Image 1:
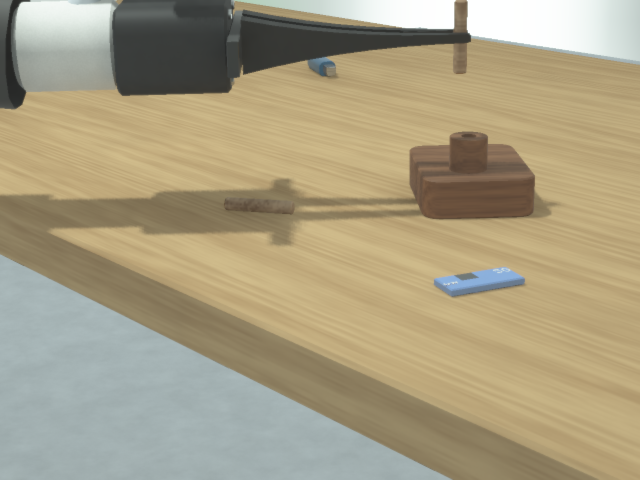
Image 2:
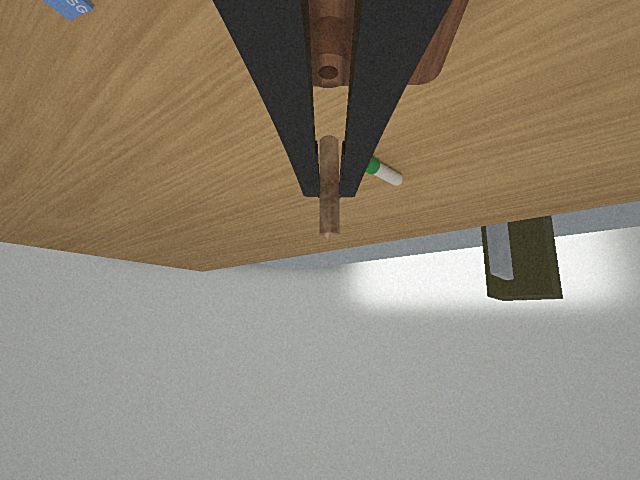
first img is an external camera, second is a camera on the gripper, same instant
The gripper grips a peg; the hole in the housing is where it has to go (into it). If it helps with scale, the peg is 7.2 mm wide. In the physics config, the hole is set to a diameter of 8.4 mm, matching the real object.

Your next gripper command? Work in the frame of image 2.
Move the peg 0.7 mm to the left and 5.5 mm further from the camera. Then slide it straight in.
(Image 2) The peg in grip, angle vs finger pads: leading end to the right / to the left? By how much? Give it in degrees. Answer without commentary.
1.1° left
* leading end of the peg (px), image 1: (459, 73)
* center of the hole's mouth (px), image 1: (468, 135)
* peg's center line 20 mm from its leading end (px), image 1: (460, 35)
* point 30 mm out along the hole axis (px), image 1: (470, 80)
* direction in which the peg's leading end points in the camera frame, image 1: [0.01, 0.95, 0.30]
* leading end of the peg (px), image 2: (329, 139)
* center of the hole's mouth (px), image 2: (328, 72)
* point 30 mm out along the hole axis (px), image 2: (327, 137)
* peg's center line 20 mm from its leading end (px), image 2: (329, 189)
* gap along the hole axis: 33.9 mm
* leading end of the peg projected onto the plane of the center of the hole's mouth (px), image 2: (330, 63)
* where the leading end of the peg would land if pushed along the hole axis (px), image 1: (458, 135)
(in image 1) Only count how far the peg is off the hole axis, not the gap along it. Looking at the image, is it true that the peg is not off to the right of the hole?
Yes
